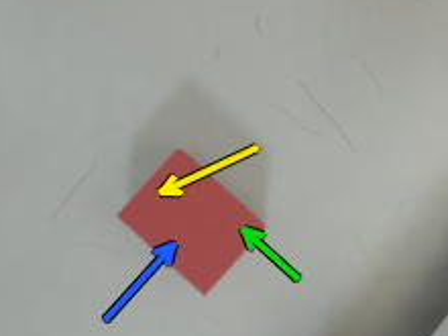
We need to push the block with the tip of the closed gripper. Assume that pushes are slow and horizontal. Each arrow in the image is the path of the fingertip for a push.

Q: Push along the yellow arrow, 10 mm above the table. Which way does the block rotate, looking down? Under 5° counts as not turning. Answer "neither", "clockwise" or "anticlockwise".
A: anticlockwise
